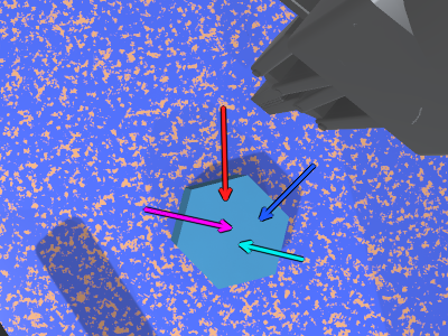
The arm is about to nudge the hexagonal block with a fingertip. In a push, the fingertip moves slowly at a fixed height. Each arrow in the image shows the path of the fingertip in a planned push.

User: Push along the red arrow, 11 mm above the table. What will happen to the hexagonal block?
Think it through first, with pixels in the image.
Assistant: The push goes from (223, 107) to (225, 198).
In the image, it goes mostly down.
The center of mass is at (227, 228).
The push's line passes through the center of mass.
Pushing down, through the center of mass, slides it with almost no turn.
Answer: It slides along with almost no turn.
